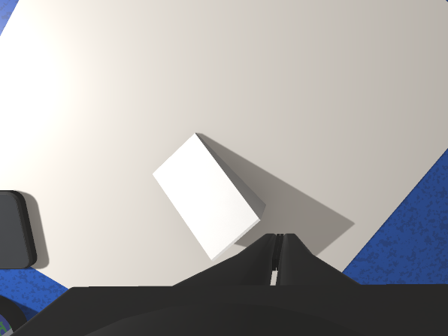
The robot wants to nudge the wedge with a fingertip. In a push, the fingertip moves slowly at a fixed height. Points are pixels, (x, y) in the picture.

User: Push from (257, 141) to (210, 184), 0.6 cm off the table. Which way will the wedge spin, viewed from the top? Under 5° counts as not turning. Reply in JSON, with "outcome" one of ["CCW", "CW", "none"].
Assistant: {"outcome": "CCW"}
